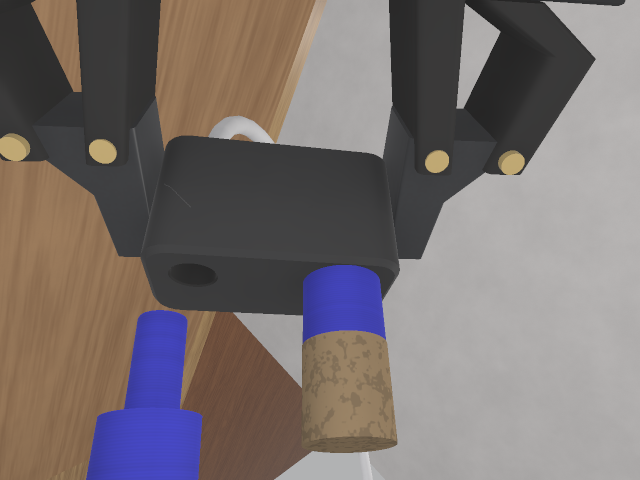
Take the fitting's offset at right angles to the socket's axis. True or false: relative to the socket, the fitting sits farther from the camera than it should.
False

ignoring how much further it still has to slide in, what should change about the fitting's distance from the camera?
make it farther

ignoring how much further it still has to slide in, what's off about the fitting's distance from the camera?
it's too close

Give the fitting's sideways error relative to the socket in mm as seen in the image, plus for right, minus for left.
-4.0 mm

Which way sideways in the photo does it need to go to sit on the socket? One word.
right

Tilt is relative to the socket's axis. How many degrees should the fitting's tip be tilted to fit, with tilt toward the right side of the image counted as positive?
3°

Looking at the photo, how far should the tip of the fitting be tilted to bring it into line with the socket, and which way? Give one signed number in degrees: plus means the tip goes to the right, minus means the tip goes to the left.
3°

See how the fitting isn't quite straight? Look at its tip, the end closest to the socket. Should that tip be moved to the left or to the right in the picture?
Right
